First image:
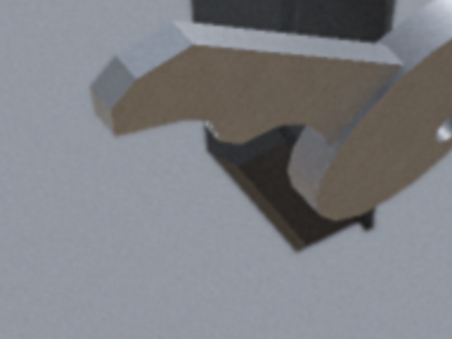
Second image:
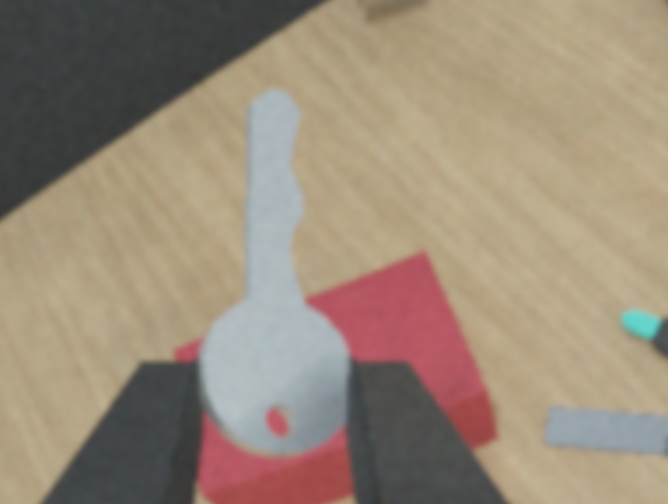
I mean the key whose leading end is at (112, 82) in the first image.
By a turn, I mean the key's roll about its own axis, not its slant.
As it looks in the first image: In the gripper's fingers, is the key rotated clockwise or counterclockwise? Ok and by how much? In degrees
22° counterclockwise
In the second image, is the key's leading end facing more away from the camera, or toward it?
away
